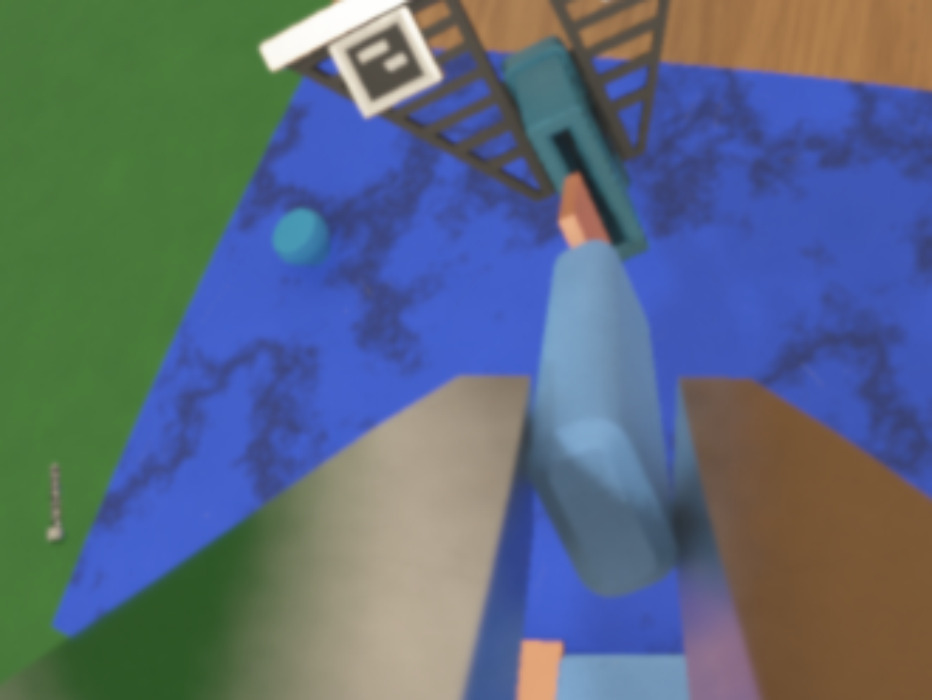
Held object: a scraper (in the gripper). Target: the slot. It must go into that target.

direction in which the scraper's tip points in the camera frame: [0.00, -0.40, 0.92]
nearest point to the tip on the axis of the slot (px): (596, 210)

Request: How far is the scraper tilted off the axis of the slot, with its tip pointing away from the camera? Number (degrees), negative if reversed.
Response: 18
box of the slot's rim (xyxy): [551, 130, 627, 251]
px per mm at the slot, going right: 5.5

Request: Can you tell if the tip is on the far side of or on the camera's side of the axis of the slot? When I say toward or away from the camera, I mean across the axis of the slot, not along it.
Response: far side

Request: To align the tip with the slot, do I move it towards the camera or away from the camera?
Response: towards
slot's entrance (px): (590, 192)

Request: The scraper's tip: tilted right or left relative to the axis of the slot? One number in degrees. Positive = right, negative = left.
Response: 4

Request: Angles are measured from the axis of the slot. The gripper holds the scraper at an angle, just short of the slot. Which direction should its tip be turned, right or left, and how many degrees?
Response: Left, 4 degrees
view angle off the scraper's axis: 12°

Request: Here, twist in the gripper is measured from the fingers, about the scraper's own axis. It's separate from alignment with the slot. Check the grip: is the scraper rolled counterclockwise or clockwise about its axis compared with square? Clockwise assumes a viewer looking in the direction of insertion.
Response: counterclockwise
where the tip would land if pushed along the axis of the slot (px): (595, 212)
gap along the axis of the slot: 7.2 mm
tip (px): (601, 231)
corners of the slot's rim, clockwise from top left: (551, 138), (569, 130), (627, 243), (610, 251)
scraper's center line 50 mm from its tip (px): (601, 306)
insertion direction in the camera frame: [-0.15, -0.63, 0.76]
